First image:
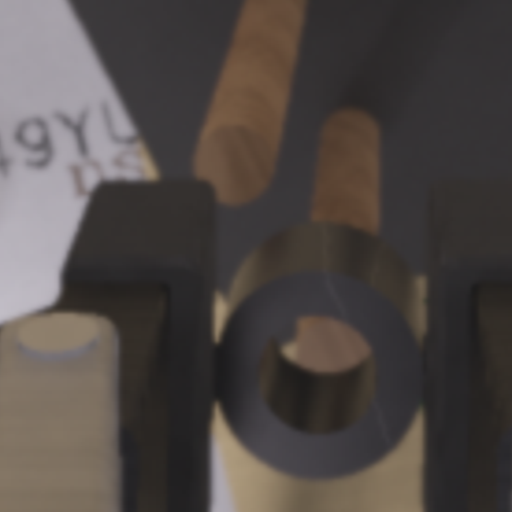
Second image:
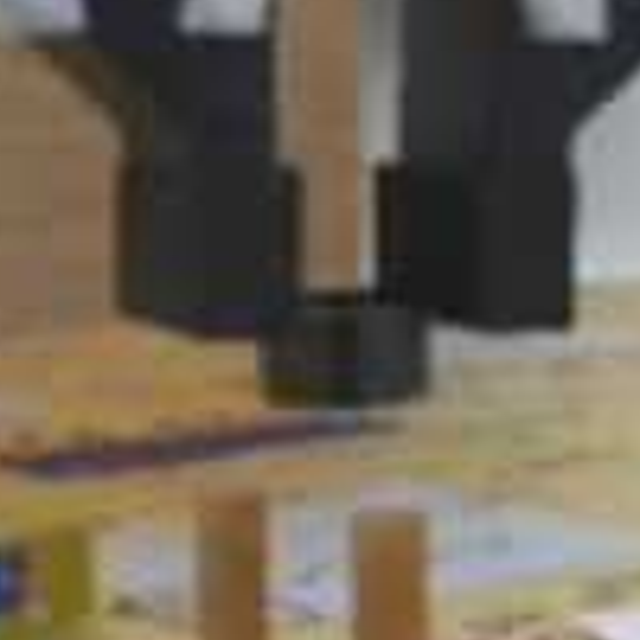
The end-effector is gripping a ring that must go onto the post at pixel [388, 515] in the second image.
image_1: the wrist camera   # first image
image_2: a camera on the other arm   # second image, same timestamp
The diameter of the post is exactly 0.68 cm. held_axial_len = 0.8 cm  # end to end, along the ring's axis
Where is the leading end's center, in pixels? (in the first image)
(326, 317)

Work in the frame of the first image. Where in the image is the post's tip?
(335, 357)

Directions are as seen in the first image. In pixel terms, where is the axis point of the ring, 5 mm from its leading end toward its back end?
(321, 350)

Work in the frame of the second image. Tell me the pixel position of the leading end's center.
(346, 393)

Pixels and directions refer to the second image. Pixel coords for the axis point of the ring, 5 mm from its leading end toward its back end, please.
(343, 338)

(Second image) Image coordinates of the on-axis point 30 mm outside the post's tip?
(381, 164)

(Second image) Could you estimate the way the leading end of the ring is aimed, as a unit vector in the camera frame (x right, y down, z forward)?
[0.05, 0.99, 0.13]

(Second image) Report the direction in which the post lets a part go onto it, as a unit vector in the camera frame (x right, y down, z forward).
[0.03, 1.00, 0.09]

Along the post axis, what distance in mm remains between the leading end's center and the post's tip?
9.5 mm

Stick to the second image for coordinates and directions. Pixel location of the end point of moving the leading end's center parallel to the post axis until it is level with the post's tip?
(348, 500)

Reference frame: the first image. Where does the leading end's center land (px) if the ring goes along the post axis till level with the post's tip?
(330, 263)

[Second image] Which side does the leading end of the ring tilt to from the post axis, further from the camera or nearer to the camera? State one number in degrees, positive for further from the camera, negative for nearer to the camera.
2

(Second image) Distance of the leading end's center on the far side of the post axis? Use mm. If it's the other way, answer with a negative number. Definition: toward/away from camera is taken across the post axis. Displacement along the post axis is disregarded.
7.2

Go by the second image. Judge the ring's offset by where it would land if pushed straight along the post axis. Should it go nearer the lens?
Yes

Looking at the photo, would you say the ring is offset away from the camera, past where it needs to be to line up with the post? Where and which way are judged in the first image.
No

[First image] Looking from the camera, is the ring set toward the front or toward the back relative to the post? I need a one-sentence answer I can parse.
It is set toward the front.
